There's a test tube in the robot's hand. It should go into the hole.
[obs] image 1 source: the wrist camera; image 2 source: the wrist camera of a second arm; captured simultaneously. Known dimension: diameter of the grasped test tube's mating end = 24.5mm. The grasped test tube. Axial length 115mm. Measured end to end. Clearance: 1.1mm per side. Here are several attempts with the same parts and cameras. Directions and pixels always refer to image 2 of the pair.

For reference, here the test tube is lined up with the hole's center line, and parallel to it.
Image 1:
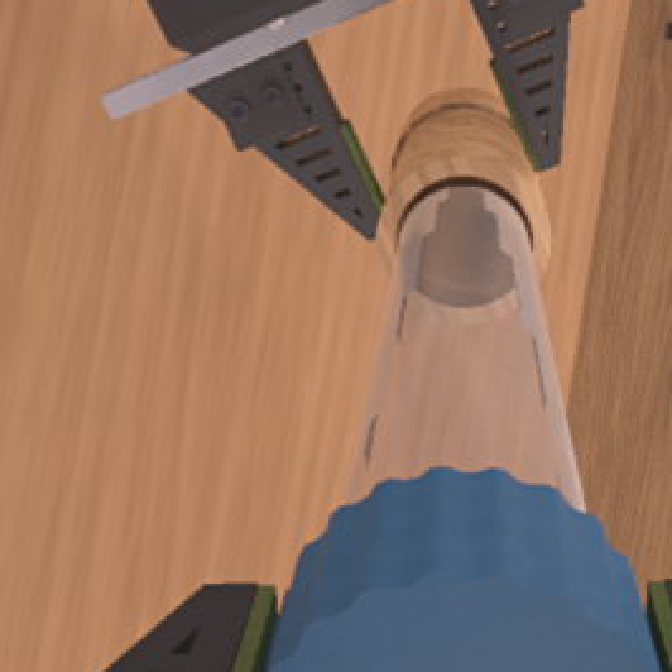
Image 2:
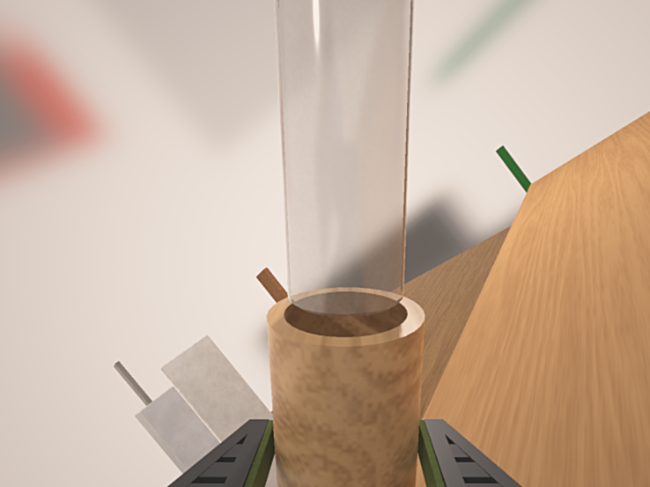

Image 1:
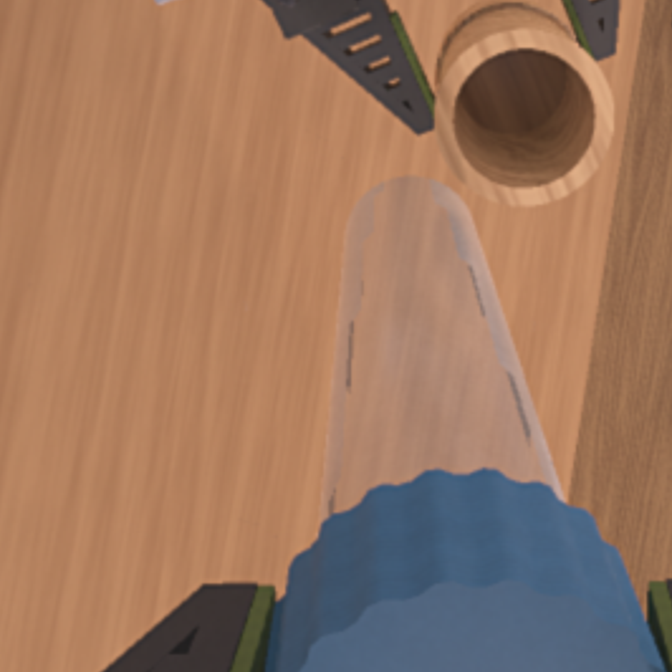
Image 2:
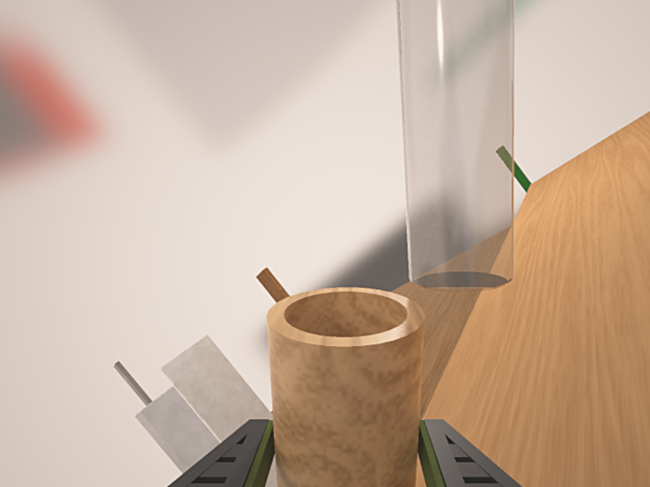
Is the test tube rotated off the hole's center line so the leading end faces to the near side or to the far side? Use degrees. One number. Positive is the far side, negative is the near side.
-3
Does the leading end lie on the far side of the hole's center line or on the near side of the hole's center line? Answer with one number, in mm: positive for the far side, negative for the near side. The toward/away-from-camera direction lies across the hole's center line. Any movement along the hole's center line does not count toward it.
16.6
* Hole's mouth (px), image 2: (345, 310)
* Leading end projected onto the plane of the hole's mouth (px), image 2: (458, 293)

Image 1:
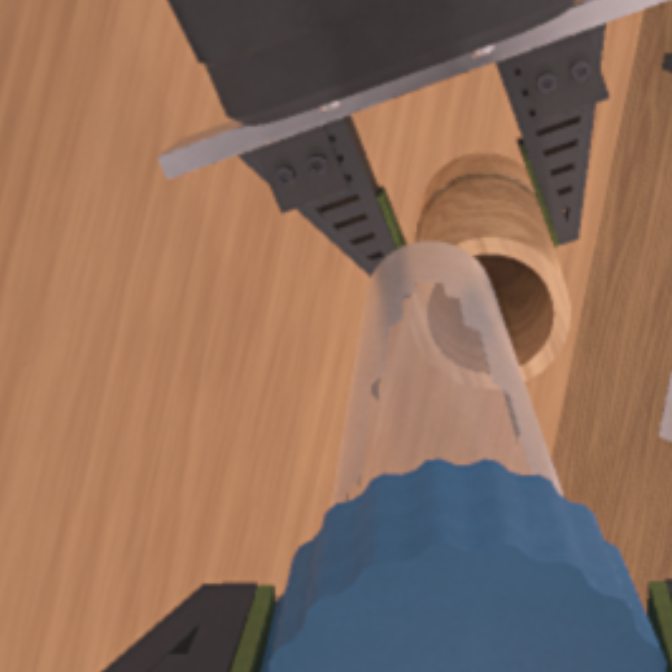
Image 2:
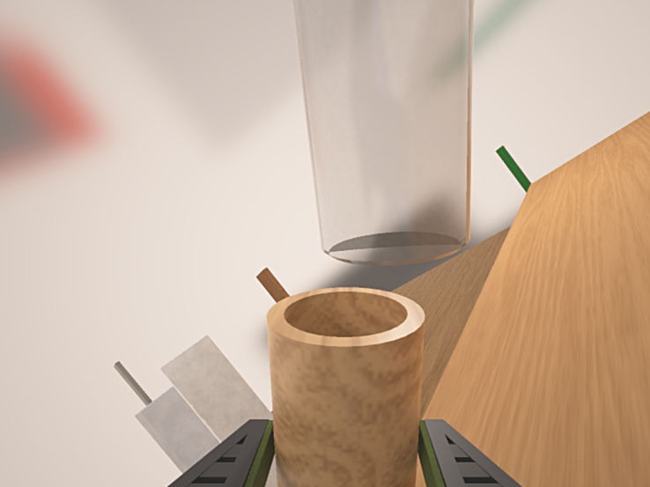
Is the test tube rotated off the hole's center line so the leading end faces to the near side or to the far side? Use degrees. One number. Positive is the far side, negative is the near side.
4
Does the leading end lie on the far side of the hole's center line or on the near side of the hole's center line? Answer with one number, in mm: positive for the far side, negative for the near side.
-12.0
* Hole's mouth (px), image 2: (345, 310)
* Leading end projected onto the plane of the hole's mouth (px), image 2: (390, 335)

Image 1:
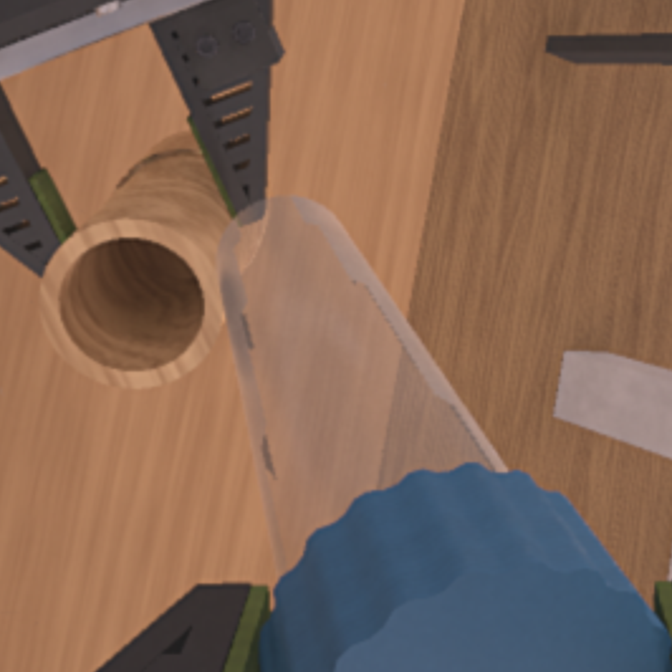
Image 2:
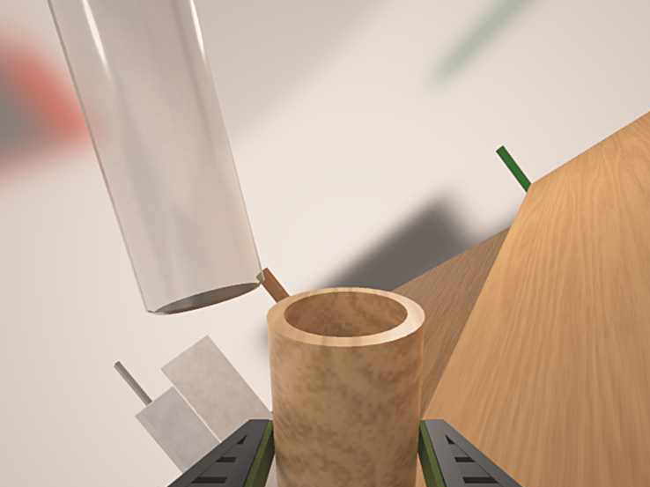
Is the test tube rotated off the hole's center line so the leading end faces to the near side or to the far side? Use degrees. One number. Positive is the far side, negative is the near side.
-7
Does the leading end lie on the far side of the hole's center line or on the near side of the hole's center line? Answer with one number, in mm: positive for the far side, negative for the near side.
8.3
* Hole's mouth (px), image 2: (345, 310)
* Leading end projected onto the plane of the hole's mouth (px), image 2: (211, 308)
